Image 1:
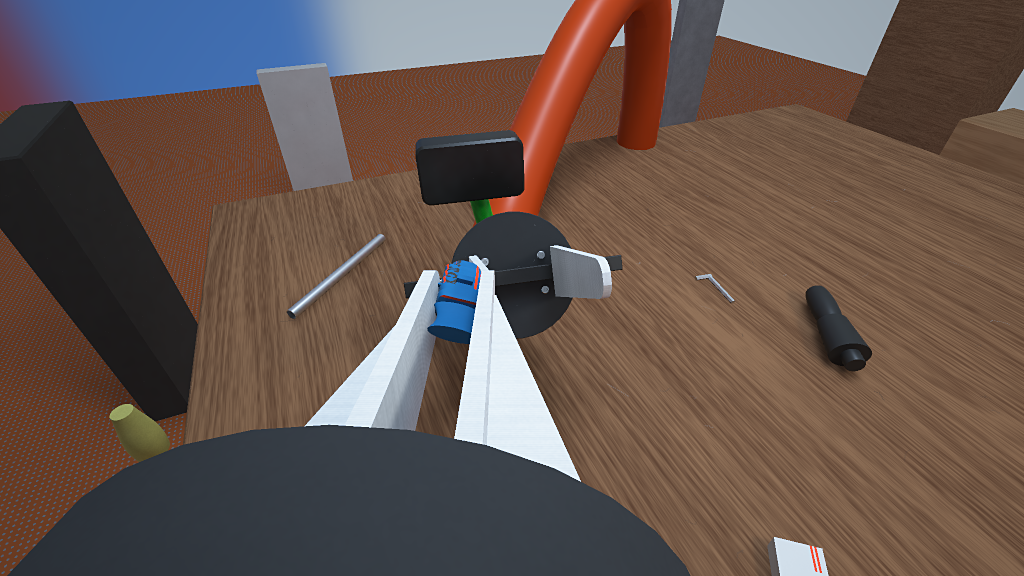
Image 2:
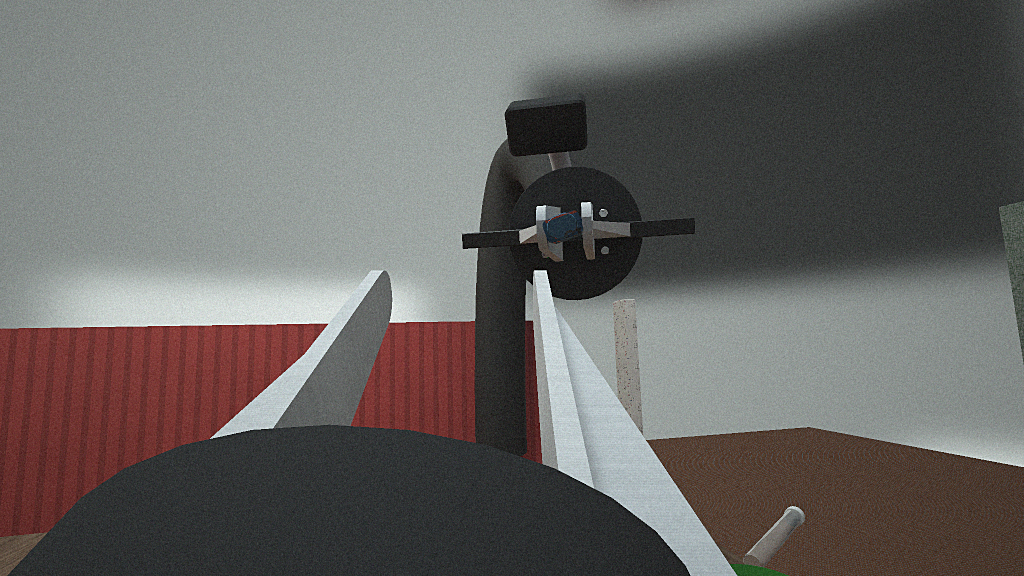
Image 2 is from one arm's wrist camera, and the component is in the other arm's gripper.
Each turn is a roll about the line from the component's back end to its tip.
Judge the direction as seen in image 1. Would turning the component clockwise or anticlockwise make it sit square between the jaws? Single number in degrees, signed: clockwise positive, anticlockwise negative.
-16

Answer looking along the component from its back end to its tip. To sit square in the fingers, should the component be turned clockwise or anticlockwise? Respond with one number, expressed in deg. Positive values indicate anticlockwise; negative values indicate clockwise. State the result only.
+16
